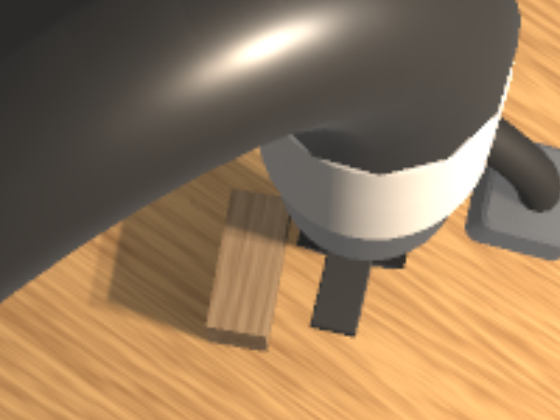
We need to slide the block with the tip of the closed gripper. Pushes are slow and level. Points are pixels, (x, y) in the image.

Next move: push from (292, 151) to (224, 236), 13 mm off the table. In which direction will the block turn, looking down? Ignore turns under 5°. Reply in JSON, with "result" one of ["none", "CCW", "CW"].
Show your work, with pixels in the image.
In the image, it goes mostly down.
The center of mass is at (249, 270).
The push's line passes left of the center of mass.
Pushing down, left of the center of mass, turns it counterclockwise.
Answer: {"result": "CCW"}
